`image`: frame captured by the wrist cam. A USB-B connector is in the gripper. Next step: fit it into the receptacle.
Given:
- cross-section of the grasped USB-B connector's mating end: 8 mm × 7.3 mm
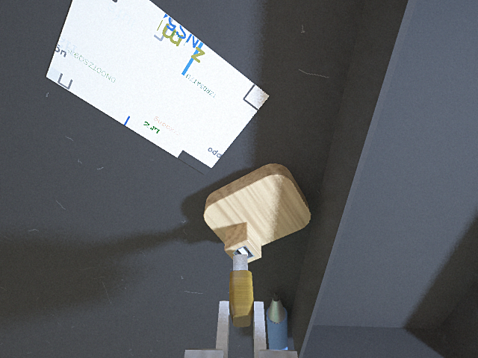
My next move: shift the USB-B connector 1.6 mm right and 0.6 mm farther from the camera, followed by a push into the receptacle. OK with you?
No. Twist the USB-B connector 31.8° counterclockwise, as seen from its rear end. Then make that move, and guide it straight in.
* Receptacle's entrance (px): x=243, y=253
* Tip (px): x=240, y=259
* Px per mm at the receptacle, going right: 1.9
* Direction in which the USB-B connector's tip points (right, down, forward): [-0.02, -0.56, 0.83]

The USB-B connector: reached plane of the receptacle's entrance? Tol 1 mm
No
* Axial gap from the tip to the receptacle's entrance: 4.3 mm
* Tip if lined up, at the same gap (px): x=243, y=259
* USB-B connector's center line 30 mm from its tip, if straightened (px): x=239, y=312
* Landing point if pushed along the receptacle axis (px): x=240, y=253
